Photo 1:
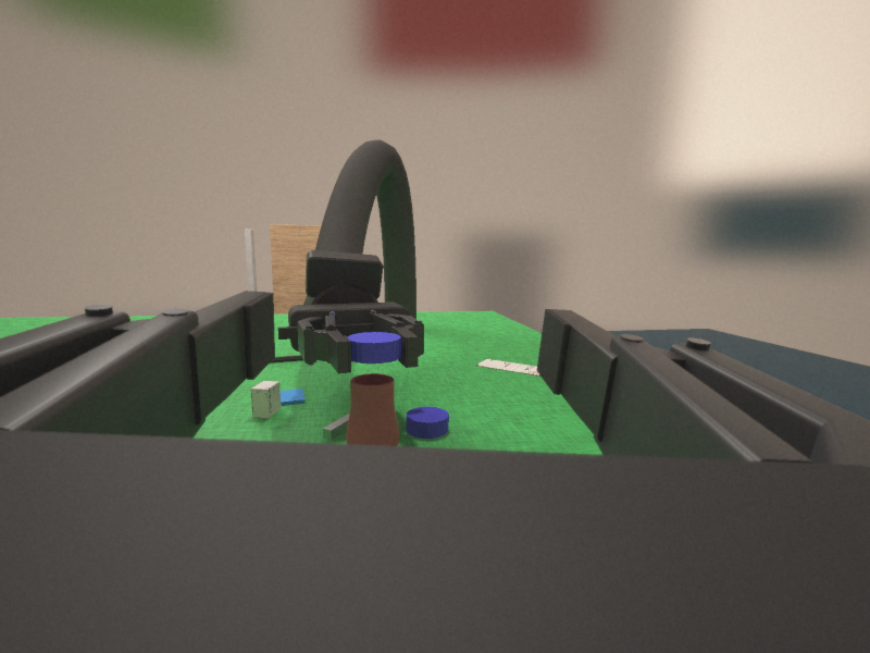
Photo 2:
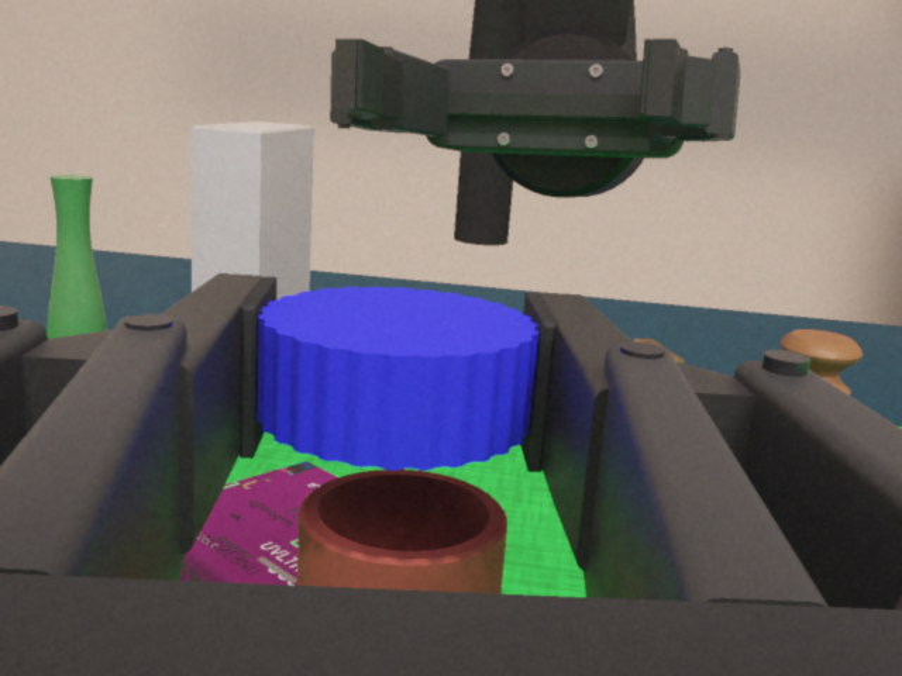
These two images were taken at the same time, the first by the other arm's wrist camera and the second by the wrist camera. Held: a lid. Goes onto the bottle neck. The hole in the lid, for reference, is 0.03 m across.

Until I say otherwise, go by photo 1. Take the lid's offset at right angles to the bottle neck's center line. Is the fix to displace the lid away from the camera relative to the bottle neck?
No

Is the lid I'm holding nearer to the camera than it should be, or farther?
It's farther than it should be.

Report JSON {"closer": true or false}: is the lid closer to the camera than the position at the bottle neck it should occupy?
{"closer": false}

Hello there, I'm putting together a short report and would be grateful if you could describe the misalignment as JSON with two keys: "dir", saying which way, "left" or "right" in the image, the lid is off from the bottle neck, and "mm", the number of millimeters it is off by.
{"dir": "right", "mm": 1.5}
